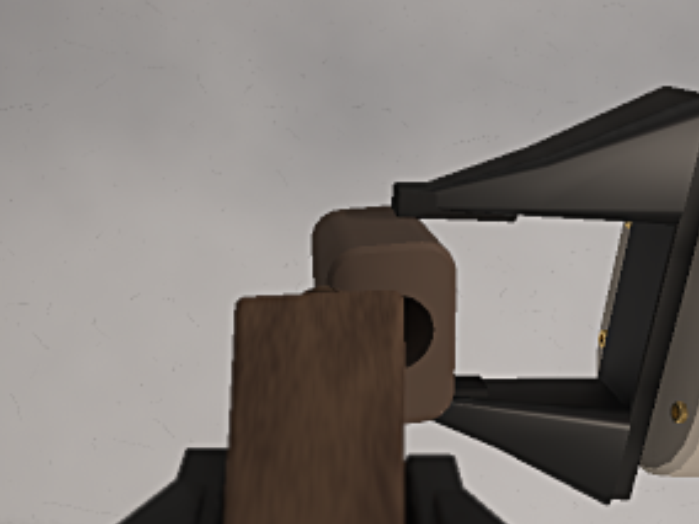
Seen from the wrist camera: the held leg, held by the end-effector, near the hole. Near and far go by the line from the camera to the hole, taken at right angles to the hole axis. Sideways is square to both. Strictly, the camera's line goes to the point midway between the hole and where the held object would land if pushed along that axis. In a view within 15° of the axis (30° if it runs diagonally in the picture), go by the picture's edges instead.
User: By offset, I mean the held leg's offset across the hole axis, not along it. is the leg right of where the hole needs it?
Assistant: no
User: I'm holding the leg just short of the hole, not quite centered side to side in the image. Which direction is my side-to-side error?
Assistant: Leftward.
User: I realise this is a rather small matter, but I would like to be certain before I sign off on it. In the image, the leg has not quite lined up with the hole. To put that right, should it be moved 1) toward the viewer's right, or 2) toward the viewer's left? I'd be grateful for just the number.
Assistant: 1
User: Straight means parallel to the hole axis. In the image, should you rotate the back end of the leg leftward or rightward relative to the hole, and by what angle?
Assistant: Rightward, 6°
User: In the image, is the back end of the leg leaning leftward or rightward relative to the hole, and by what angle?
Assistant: Leftward, 6°
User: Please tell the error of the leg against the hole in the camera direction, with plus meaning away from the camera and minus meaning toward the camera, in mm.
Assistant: -9.3 mm
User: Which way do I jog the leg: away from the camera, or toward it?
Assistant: away
